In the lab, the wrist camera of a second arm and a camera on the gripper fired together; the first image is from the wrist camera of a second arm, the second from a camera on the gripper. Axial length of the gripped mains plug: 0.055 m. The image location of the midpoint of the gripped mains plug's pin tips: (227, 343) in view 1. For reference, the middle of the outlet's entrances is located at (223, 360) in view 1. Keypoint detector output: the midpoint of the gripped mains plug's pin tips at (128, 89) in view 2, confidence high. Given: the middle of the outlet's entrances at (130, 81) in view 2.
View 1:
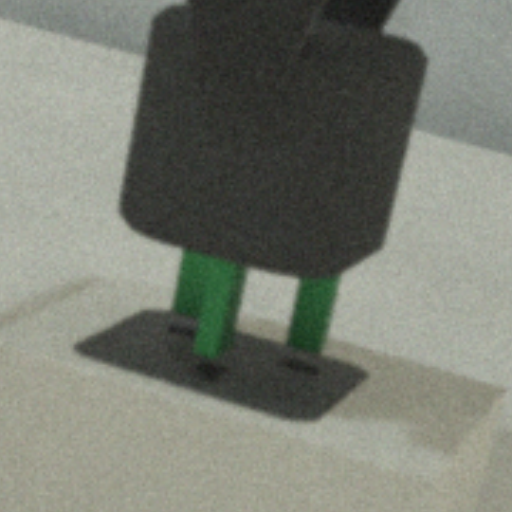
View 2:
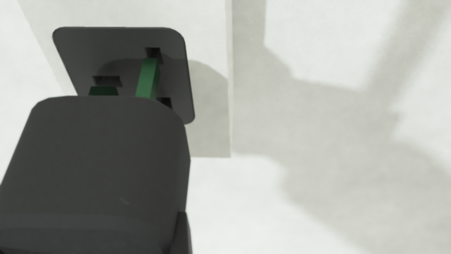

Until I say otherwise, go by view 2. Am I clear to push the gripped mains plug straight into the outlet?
Yes. It's lined up and straight, so guide it straight in.
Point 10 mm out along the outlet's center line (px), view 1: (234, 306)
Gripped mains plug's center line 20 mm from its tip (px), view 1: (251, 232)
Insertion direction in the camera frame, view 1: [-0.15, 0.93, 0.34]
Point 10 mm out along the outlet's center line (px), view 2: (124, 105)
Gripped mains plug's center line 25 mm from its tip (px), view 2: (113, 155)
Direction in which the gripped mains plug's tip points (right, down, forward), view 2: [0.04, -0.79, 0.61]
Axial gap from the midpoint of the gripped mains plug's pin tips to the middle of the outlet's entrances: 3 mm
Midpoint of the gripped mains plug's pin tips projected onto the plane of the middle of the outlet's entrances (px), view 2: (130, 82)
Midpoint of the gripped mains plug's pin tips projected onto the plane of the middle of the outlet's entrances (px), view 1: (224, 361)
